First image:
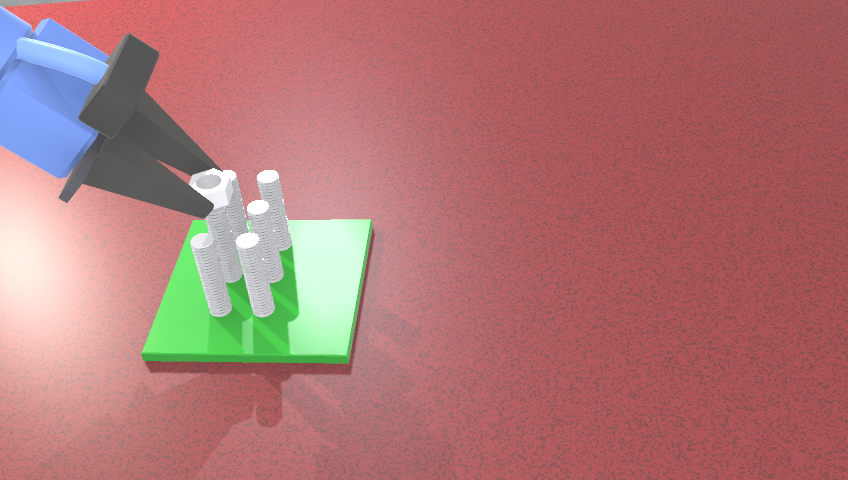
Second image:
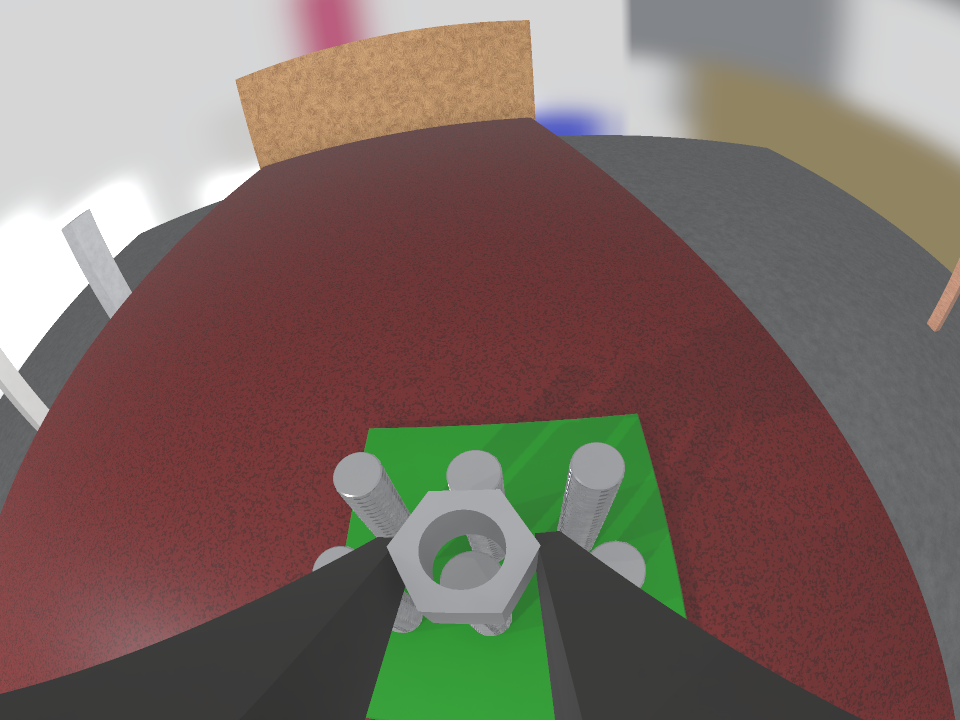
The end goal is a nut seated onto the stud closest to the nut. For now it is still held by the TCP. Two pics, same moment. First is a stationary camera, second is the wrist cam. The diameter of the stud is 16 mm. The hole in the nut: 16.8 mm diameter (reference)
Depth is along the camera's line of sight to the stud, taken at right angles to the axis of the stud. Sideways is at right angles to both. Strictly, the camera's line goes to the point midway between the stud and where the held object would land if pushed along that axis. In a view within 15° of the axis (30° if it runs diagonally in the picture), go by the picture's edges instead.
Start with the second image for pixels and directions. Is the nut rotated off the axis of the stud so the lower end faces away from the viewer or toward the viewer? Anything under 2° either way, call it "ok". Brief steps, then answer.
If it were straight, the nut would be seen about 17° from end-on
It's seen about 18° from end-on
Its top leans 18 - 17 = 1° away from the viewer, so its lower end points toward the viewer
Final answer: ok
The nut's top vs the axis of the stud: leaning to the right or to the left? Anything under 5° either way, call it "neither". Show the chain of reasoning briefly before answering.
Lower end at (470, 568)
10 mm back along its center line: (464, 554)
If it were straight, that would be at (464, 555)
The difference has a component of 0.5 px to the right
At about 5.06 px/mm, that's 0.5 / 5.06 = 0.1 mm
Its top leans asin(0.1 / 10) = 1° that way, so its lower end points to the left
Final answer: neither
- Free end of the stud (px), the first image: (214, 206)
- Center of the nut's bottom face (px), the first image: (212, 197)
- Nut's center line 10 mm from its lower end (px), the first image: (209, 186)
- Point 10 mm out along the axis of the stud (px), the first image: (211, 195)
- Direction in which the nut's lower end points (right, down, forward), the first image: [0.04, 0.76, 0.65]
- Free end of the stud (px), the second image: (471, 579)
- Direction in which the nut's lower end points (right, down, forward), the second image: [0.09, 0.74, 0.67]
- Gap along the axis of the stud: 8.3 mm
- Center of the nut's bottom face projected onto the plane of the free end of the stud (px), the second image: (474, 577)
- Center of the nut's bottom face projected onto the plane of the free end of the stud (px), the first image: (214, 207)
